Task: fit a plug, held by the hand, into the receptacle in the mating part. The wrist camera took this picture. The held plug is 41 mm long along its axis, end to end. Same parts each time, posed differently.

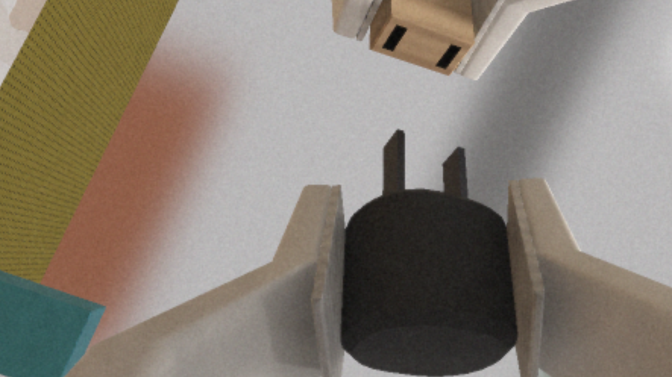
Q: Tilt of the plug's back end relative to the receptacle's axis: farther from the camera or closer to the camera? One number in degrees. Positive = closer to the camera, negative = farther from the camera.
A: 0
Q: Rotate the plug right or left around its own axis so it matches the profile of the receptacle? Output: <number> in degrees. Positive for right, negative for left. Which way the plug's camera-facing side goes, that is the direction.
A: 0
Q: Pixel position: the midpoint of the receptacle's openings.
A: (421, 47)
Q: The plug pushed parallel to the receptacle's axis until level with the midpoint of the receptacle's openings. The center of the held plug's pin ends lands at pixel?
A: (421, 49)

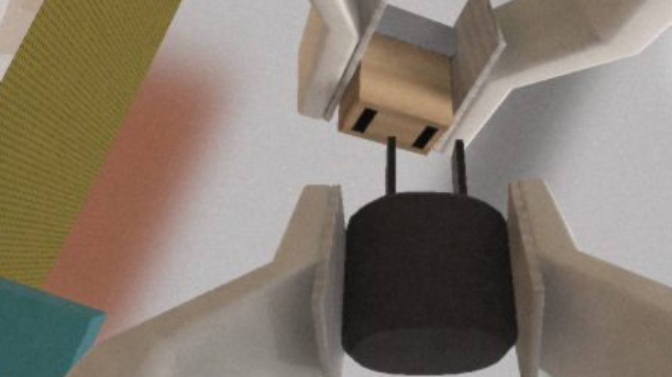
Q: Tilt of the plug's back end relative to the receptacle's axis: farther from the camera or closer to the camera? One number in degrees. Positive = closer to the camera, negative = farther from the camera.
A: 0
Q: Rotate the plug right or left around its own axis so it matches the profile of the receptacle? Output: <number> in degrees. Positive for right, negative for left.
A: 20
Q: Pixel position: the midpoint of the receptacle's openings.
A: (395, 129)
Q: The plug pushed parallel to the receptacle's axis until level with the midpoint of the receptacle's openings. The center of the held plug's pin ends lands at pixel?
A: (423, 131)

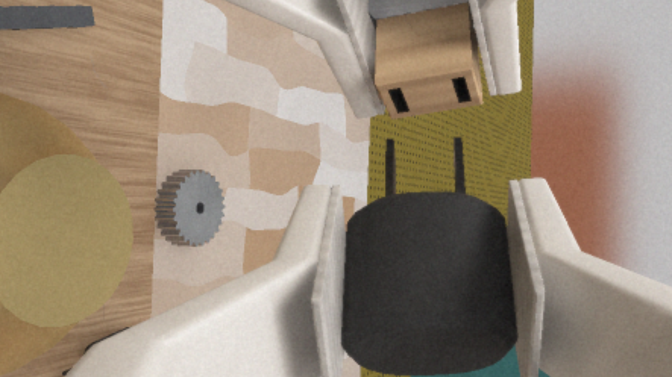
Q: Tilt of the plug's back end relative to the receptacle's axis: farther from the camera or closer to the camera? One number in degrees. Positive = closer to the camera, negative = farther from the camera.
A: 0
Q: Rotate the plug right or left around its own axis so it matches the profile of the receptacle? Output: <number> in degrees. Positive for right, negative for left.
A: -13
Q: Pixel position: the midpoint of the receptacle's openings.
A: (430, 95)
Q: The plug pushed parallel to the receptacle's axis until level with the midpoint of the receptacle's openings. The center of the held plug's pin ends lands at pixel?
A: (423, 102)

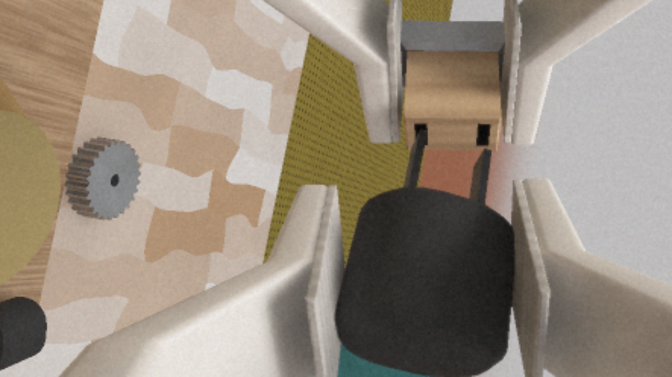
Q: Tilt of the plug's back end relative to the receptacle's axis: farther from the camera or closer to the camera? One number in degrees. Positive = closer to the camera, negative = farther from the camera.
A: 0
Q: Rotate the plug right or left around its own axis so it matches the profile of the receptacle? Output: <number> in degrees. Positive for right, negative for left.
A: -16
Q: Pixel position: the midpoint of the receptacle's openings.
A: (452, 134)
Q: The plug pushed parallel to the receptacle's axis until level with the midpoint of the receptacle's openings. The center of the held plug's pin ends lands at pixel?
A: (451, 116)

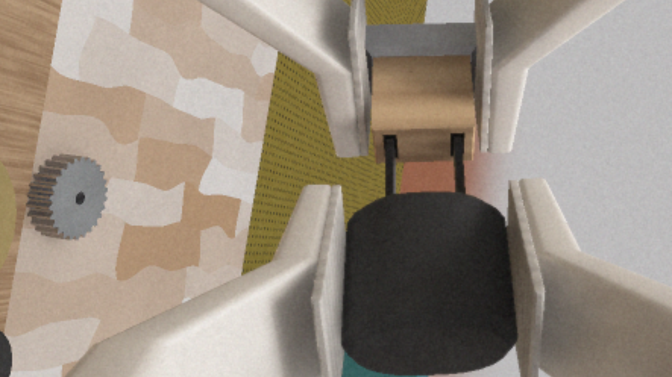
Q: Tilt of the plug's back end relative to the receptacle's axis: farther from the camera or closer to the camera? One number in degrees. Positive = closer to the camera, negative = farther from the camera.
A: 0
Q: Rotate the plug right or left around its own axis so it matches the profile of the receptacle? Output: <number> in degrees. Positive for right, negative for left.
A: 0
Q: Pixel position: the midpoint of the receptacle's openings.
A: (424, 145)
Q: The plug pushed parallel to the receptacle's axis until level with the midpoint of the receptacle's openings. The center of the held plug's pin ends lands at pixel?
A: (424, 145)

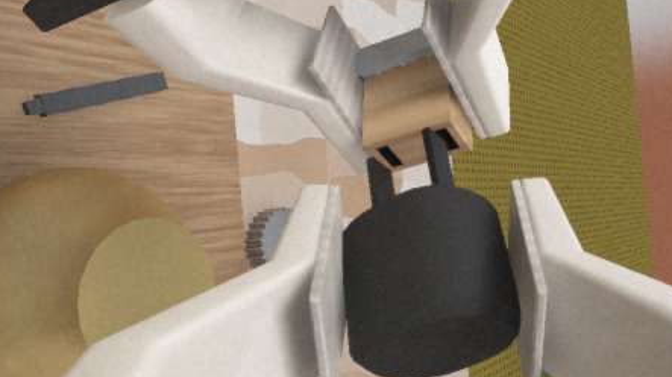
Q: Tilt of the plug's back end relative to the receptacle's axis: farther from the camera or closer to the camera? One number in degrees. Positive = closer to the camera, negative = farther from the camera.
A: 2
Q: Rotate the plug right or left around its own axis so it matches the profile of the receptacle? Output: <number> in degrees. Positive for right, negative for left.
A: 8
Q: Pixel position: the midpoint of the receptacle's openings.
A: (418, 148)
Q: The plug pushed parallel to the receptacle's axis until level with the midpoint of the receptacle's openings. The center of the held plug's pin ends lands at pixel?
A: (405, 132)

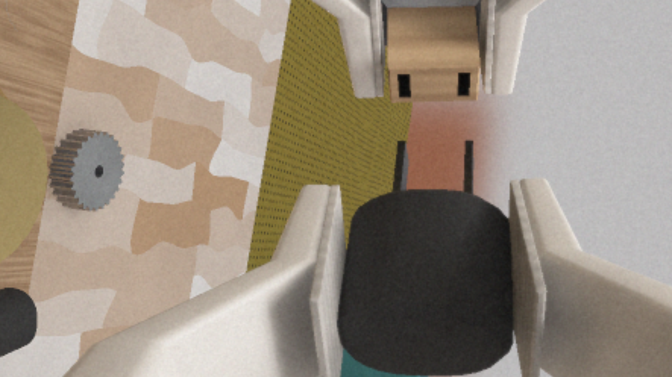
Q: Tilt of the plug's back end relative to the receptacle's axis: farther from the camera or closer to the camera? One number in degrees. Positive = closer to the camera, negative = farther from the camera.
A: 3
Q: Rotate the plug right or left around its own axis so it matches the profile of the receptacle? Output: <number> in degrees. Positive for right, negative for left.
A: 4
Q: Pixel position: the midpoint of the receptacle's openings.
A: (434, 85)
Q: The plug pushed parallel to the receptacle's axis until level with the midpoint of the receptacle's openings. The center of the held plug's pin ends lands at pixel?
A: (433, 72)

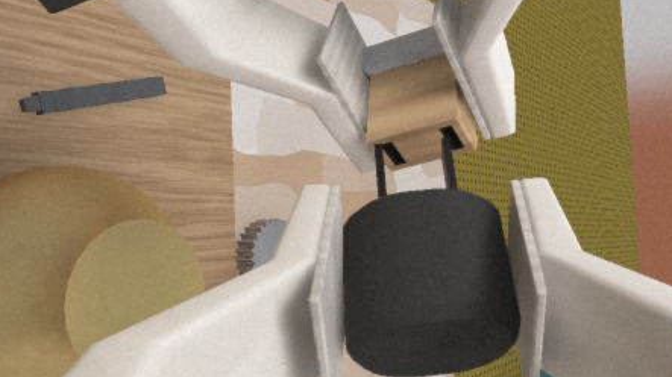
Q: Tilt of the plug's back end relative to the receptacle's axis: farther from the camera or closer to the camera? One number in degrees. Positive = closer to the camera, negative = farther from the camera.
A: 1
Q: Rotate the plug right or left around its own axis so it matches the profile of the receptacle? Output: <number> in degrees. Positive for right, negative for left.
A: -22
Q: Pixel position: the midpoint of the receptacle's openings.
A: (422, 146)
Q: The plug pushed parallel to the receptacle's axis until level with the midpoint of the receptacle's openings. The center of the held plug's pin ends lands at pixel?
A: (412, 134)
